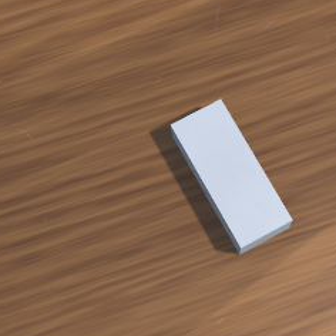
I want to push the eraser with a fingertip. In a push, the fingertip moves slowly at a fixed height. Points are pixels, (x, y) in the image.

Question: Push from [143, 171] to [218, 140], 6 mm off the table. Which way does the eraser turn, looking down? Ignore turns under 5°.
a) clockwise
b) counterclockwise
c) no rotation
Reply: a
